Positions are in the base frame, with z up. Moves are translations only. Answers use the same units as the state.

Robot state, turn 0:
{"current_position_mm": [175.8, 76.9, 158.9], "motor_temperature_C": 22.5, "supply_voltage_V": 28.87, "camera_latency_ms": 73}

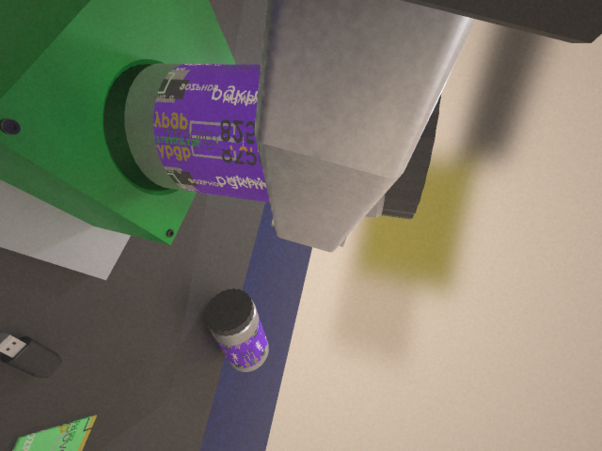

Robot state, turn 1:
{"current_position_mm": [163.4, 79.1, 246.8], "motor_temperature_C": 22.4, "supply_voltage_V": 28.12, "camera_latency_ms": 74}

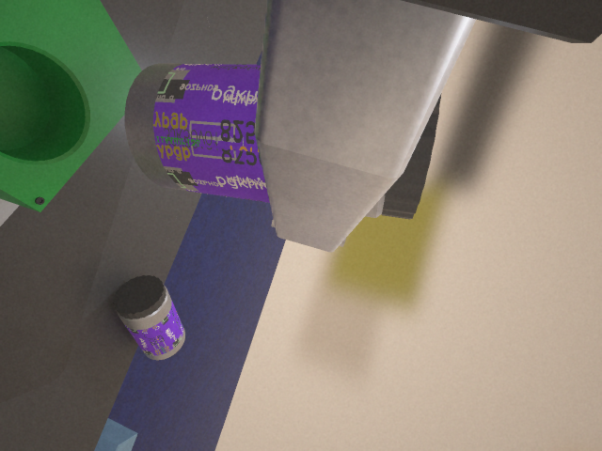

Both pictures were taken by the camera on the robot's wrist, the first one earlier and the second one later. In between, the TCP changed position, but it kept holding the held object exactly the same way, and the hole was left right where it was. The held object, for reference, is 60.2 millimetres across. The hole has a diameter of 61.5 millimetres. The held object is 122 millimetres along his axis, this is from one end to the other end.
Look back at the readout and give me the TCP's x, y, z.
[163.4, 79.1, 246.8]
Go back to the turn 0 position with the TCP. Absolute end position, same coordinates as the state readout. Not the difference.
[175.8, 76.9, 158.9]
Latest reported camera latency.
74 ms
